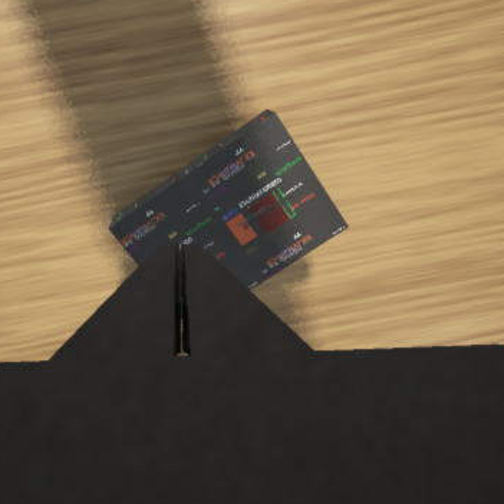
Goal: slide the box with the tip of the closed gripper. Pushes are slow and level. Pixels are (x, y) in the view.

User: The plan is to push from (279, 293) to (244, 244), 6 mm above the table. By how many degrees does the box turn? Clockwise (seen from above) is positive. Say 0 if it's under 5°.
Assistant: 0
